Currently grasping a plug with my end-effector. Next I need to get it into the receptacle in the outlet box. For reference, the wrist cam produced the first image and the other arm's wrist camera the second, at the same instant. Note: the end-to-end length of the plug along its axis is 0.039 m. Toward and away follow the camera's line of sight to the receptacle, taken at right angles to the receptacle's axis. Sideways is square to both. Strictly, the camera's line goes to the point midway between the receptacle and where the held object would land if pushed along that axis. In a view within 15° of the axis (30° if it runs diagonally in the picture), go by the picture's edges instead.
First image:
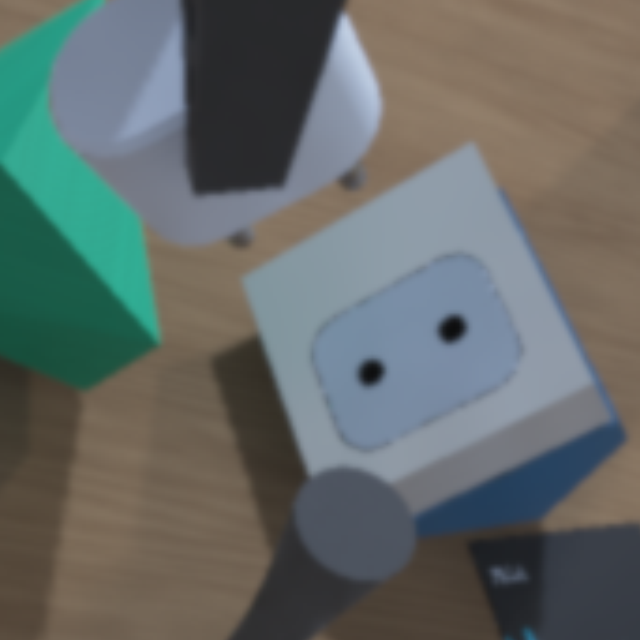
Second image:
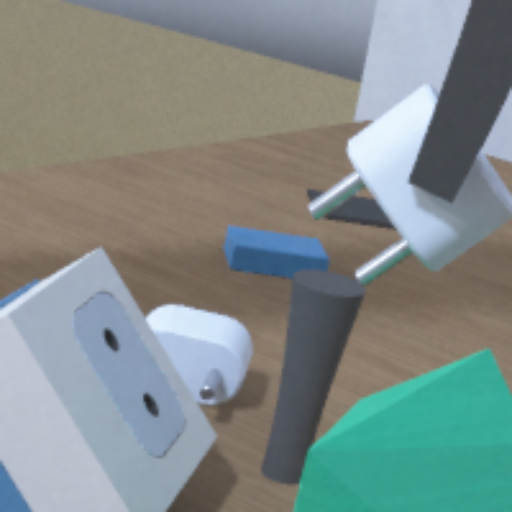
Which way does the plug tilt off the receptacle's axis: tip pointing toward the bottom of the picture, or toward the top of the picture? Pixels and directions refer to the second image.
Down
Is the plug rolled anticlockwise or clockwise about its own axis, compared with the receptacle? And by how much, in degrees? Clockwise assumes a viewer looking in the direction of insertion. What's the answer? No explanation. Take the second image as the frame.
1° clockwise
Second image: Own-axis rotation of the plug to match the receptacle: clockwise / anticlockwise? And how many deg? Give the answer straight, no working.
1° anticlockwise
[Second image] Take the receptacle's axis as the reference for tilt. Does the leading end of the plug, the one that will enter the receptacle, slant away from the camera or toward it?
toward
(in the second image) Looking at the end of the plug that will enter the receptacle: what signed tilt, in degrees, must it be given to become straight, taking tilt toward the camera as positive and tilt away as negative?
-3°
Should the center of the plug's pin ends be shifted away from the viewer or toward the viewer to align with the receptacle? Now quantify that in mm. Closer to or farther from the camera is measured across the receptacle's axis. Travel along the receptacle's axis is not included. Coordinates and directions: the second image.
2.9 mm toward
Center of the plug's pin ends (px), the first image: [297, 209]
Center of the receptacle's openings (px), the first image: [410, 351]
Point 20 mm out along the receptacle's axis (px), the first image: [374, 309]
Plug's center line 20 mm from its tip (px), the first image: [244, 132]
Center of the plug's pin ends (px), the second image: [335, 246]
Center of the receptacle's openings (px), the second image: [131, 372]
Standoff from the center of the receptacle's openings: 59.4 mm
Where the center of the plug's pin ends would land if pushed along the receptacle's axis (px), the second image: [130, 361]
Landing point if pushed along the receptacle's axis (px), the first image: [425, 359]
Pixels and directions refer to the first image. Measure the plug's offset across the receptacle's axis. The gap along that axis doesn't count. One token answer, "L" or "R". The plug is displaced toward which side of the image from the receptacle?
R
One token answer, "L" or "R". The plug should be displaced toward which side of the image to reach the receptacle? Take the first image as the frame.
L
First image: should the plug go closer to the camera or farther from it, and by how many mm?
farther from the camera, 3.7 mm
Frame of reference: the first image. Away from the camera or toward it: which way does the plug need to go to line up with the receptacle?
away
